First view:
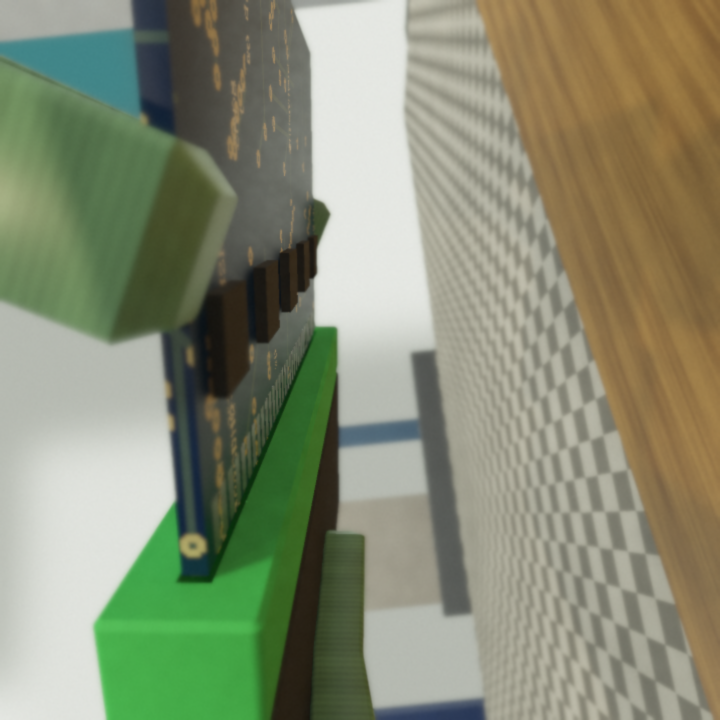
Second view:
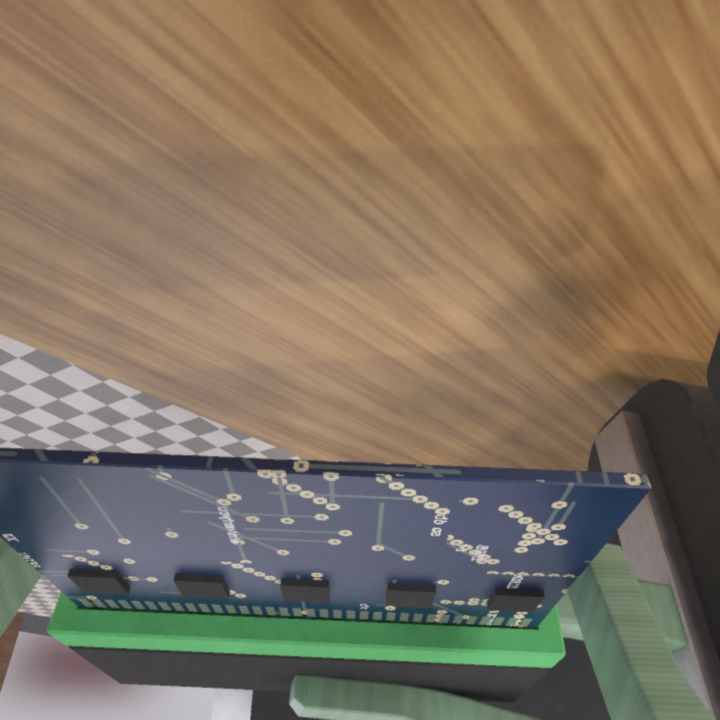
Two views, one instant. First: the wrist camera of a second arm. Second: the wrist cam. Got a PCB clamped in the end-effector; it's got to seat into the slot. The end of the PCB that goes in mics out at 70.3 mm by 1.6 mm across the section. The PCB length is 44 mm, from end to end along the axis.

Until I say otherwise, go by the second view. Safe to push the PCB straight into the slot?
Yes. It's lined up and straight, so slide it straight in.

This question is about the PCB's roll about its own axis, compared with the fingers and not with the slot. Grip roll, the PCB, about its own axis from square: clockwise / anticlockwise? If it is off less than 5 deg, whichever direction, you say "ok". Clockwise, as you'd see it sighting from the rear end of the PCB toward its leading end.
ok
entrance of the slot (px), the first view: (282, 392)
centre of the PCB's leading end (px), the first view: (282, 390)
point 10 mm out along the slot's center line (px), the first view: (279, 307)
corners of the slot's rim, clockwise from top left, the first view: (304, 330), (317, 330), (216, 574), (179, 573)
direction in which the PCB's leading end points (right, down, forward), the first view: [0.00, 0.96, 0.26]
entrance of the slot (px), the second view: (306, 612)
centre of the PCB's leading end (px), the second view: (306, 611)
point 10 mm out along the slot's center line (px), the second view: (302, 589)
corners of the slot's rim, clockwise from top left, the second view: (86, 595), (531, 614), (533, 629), (81, 609)
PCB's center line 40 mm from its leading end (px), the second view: (282, 485)
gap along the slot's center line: 0 mm
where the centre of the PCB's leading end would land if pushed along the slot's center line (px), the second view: (306, 612)
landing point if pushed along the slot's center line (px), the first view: (282, 392)

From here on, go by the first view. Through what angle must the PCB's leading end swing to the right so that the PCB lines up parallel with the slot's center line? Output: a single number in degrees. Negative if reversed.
0
